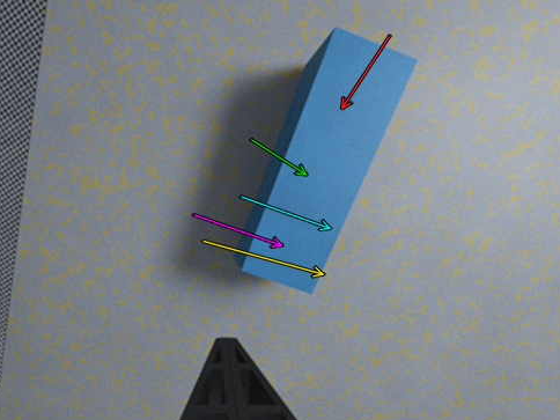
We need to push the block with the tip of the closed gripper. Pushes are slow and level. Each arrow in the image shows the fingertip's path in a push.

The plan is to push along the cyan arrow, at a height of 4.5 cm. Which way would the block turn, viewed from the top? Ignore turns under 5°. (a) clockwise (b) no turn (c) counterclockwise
c
